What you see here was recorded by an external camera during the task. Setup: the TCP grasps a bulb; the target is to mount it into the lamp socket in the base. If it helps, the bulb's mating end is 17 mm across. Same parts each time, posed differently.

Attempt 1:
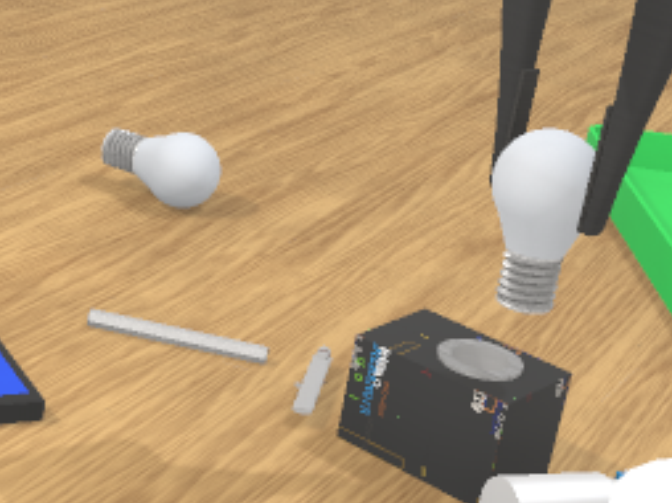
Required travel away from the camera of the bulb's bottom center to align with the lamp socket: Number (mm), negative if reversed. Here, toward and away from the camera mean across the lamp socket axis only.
10
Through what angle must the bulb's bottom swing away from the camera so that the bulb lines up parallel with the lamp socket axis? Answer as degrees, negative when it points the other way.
1
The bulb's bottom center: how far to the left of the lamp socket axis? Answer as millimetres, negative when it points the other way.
-9
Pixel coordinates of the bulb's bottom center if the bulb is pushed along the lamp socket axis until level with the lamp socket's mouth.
(506, 377)

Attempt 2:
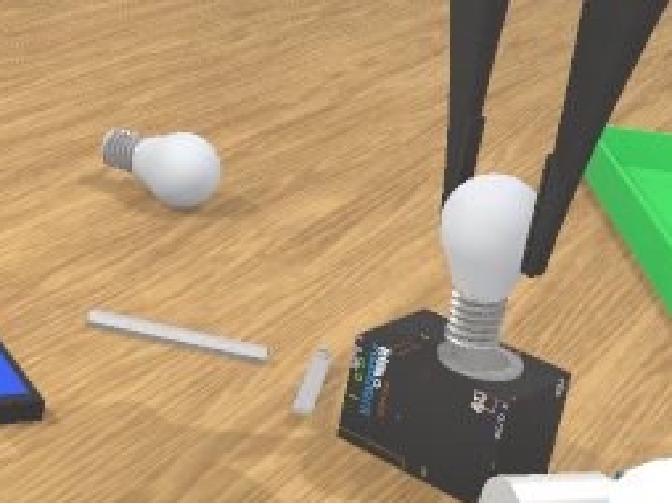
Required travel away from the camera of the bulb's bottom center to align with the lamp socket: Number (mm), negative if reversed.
-4
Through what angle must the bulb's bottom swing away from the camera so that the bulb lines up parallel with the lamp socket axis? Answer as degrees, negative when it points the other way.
1
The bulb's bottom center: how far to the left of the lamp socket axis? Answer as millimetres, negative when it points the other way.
4
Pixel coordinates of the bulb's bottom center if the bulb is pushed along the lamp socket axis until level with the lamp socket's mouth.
(469, 350)

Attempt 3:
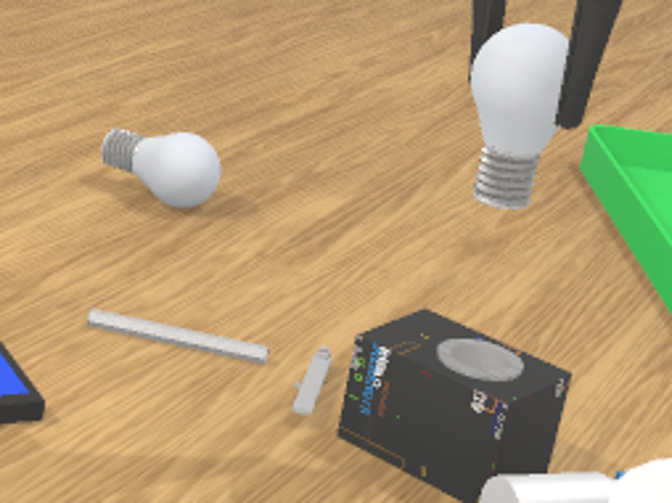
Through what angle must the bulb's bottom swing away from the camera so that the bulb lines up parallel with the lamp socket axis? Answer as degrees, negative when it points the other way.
0
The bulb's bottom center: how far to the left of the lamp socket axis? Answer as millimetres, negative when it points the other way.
4
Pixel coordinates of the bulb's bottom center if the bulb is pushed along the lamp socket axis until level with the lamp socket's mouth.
(465, 354)

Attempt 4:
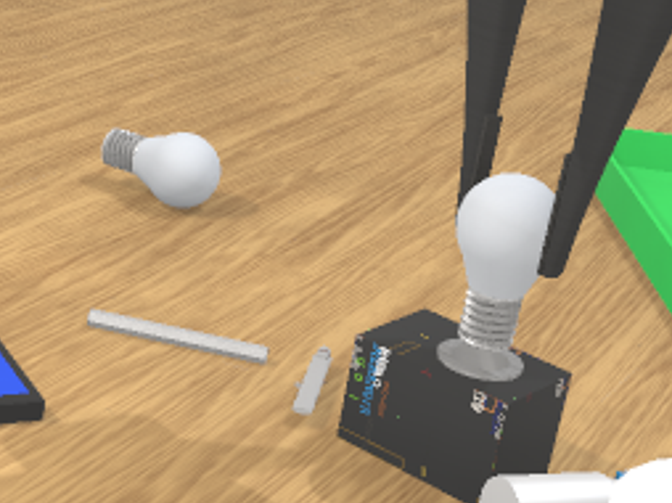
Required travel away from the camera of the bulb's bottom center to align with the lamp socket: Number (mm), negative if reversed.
0
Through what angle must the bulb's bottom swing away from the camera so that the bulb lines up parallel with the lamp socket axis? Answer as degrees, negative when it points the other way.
0
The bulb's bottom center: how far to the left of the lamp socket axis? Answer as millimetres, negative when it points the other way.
0
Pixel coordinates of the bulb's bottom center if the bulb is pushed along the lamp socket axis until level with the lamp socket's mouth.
(480, 357)

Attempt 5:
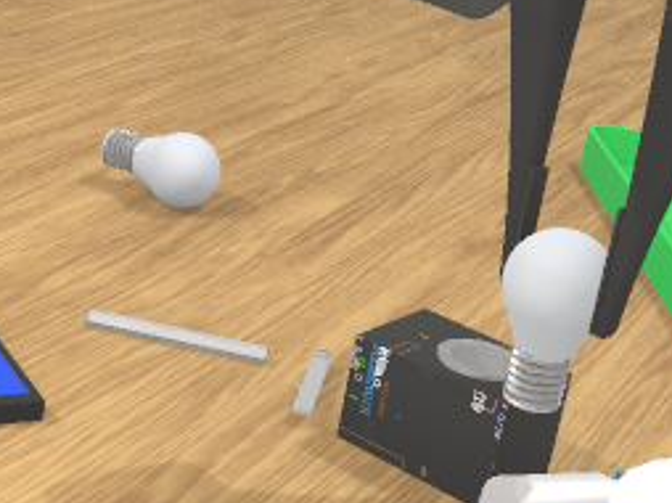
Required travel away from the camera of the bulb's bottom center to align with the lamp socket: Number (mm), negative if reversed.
23
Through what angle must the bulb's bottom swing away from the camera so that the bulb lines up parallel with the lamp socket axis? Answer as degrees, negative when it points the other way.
0
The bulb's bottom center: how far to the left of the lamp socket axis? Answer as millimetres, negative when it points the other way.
-17
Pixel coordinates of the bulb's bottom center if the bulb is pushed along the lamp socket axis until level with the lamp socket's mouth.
(530, 401)

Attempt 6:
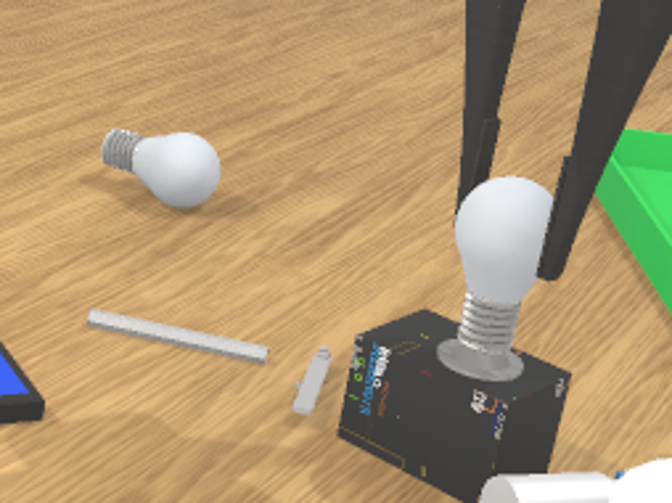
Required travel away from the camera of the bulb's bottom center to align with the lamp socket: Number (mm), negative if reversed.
0
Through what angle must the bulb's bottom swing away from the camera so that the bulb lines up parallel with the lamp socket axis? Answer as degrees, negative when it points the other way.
0
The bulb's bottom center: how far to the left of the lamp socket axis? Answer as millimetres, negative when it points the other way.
0
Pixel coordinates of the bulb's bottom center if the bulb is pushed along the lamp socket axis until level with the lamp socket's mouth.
(480, 357)

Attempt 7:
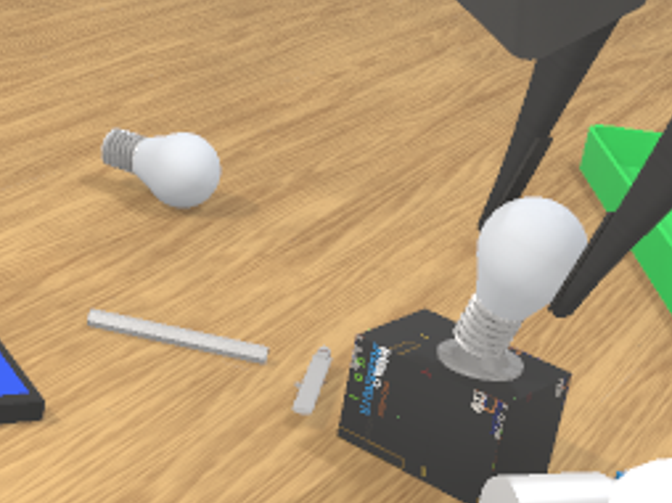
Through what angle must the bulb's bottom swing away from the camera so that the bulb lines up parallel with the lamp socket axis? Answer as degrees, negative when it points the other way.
-13
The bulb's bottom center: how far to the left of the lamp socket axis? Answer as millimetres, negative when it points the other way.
2
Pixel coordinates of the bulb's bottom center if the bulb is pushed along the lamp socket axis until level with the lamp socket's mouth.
(474, 356)

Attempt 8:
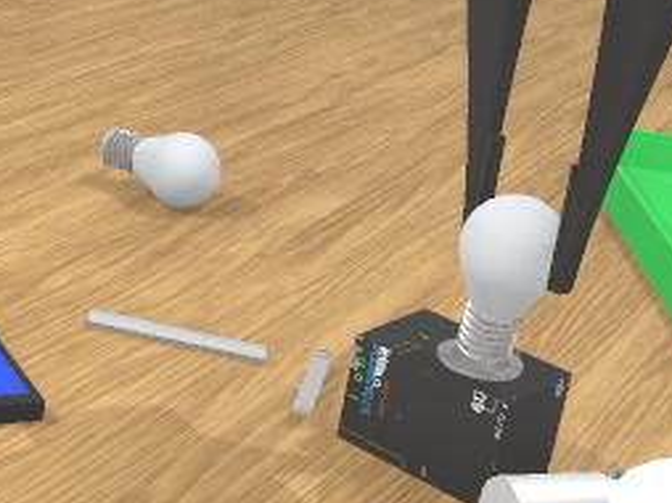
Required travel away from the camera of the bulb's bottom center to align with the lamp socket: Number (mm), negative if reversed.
0
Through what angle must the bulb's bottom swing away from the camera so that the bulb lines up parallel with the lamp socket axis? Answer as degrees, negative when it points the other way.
-12
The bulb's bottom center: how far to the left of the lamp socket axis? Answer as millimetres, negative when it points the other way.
0
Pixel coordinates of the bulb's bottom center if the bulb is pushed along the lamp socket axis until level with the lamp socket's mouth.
(480, 357)
